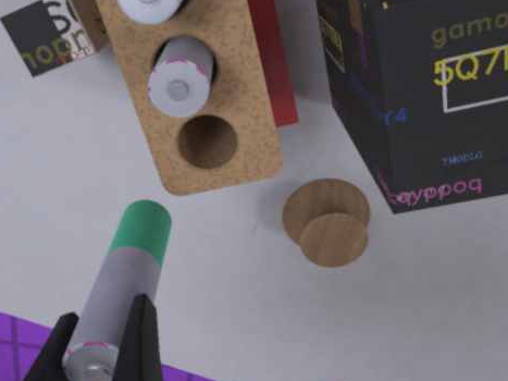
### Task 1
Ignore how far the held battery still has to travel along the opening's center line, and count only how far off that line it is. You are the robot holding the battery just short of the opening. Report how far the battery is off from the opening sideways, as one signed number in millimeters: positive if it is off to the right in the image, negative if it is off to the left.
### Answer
-12.2 mm

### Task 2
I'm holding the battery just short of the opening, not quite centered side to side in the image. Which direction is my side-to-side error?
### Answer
Leftward.

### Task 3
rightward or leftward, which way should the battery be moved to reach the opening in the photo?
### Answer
rightward

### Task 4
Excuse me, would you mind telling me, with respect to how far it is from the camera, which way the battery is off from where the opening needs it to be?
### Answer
Too far from the camera

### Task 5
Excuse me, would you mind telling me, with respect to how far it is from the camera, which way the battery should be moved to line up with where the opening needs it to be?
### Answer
Nearer the camera

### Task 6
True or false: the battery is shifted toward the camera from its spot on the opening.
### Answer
False
